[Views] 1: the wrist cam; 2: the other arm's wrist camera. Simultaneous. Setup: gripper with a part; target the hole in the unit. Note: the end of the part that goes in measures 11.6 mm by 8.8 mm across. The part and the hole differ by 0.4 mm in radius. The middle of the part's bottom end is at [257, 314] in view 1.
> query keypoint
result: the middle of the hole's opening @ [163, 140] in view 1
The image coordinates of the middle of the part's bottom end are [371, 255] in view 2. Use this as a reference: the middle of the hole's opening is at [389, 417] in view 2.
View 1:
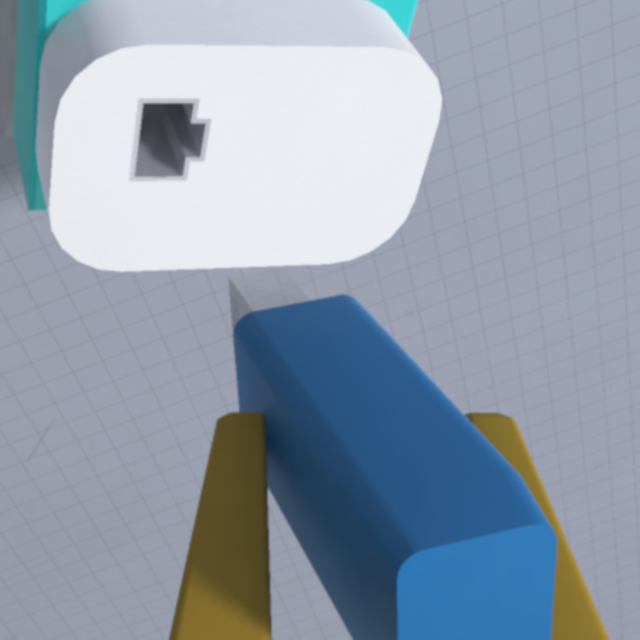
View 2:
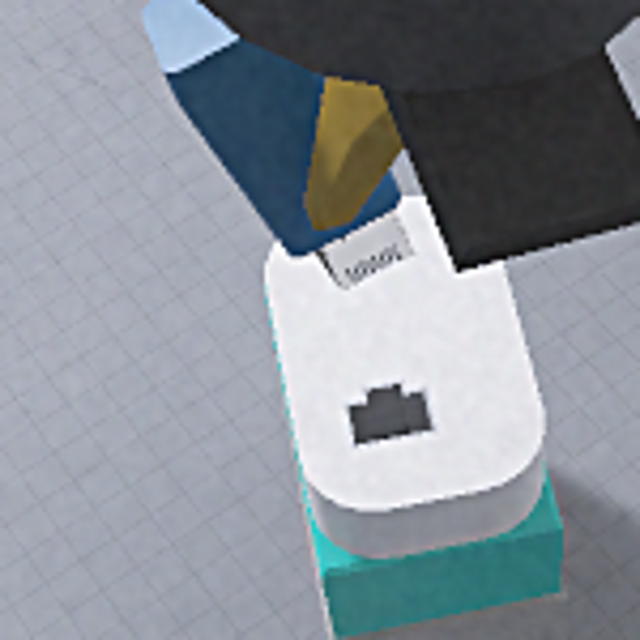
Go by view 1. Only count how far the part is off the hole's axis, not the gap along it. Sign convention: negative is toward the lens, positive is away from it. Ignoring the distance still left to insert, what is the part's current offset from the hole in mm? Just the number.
2.1

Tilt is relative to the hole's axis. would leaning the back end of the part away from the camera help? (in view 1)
yes

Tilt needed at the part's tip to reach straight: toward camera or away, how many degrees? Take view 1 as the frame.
Toward, 14°
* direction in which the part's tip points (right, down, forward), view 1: [-0.23, -0.40, 0.89]

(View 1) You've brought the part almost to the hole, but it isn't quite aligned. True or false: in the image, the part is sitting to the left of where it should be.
False

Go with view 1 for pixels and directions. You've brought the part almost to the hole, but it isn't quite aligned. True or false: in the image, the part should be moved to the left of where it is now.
True
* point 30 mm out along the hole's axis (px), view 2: [376, 309]
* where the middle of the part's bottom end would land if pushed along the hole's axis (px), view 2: [388, 398]
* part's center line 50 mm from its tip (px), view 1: [441, 570]
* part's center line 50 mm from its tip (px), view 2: [230, 41]

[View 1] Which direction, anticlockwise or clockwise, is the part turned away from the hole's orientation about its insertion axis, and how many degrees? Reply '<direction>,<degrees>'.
anticlockwise,9

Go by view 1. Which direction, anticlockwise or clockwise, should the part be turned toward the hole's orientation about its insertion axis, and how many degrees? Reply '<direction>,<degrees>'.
clockwise,9
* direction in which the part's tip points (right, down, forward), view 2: [0.26, 0.37, 0.89]

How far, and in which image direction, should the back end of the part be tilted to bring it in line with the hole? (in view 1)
7° to the left

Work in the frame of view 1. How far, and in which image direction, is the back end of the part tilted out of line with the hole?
7° to the right
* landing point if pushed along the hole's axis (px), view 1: [187, 143]
